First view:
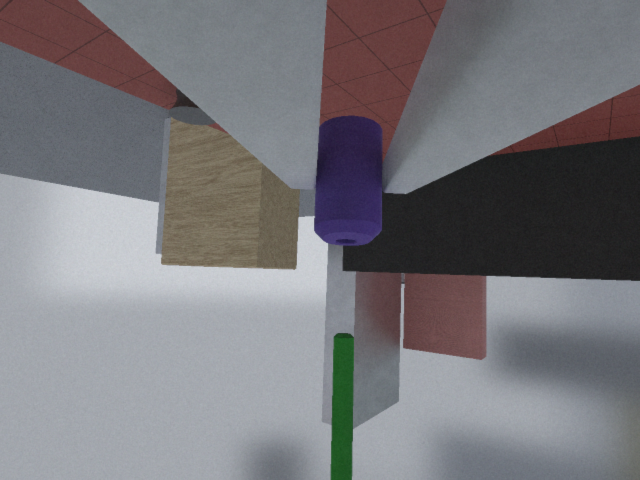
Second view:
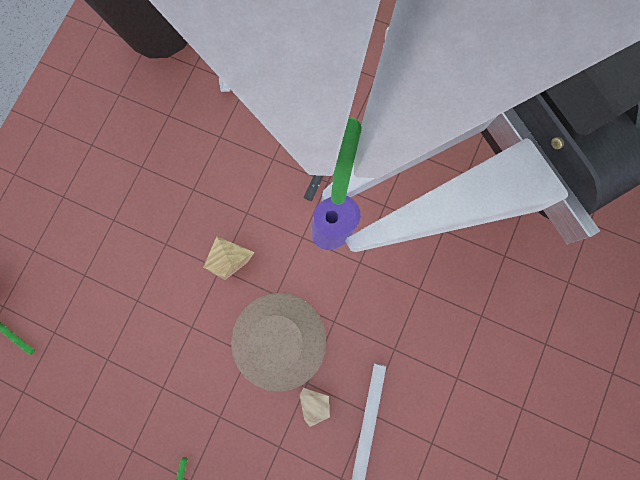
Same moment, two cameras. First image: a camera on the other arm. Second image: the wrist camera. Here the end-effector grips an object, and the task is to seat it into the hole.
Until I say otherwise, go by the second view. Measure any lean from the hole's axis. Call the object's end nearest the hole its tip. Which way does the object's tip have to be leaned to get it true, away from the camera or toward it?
Toward
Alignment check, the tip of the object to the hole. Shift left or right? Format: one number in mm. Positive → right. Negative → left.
0
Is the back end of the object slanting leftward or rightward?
It slants leftward.
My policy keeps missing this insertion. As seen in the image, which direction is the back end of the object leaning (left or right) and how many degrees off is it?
Left, 2.5 degrees
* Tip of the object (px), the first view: (343, 333)
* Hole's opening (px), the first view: (345, 241)
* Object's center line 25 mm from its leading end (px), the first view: (341, 450)
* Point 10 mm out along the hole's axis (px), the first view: (345, 283)
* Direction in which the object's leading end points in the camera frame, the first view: [0.03, -0.99, 0.15]
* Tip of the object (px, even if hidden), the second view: (338, 198)
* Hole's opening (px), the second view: (332, 216)
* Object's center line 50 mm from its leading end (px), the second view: (350, 126)
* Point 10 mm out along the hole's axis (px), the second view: (334, 208)
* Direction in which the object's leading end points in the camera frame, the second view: [-0.01, 0.18, 0.98]
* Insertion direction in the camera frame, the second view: [-0.07, 0.23, 0.97]
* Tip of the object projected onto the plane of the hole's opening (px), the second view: (332, 216)
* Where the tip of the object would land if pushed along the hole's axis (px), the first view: (345, 241)
